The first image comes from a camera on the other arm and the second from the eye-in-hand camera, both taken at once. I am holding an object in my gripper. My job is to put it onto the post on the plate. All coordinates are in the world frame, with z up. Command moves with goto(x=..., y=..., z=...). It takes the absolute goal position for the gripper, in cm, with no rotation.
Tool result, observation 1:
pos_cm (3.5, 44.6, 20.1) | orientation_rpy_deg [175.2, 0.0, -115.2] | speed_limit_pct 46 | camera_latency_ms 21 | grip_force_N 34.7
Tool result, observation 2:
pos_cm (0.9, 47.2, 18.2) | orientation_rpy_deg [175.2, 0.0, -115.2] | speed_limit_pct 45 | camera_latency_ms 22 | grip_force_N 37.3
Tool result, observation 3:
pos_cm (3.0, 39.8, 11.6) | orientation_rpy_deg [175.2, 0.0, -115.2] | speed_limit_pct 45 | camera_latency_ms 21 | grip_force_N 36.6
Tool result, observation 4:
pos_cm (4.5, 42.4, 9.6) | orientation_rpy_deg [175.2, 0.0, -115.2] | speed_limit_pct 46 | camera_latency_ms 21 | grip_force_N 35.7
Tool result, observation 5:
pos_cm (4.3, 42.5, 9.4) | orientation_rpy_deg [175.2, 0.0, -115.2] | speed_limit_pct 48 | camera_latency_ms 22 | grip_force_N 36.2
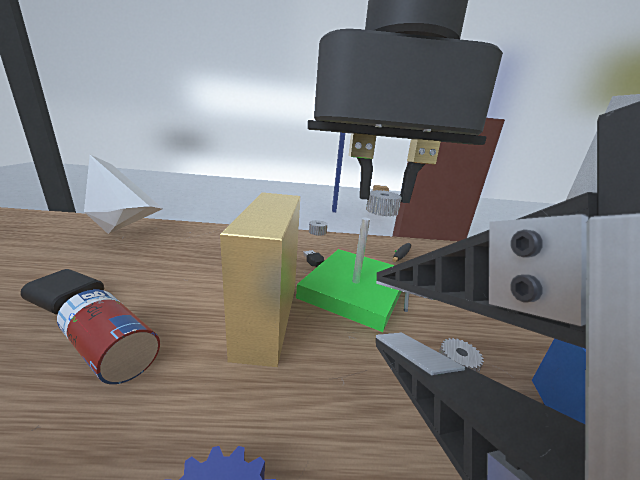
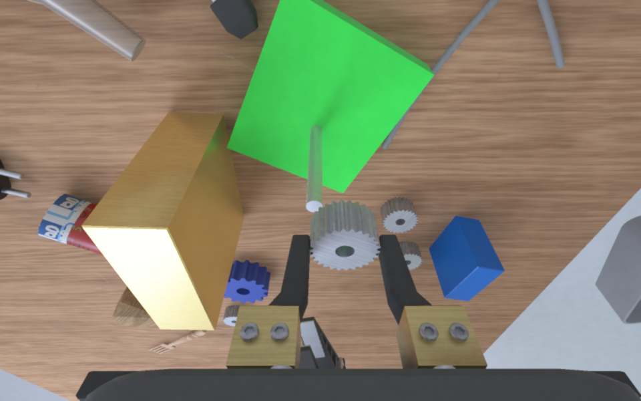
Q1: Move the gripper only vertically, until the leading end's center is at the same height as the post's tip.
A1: goto(x=4.3, y=42.5, z=8.6)
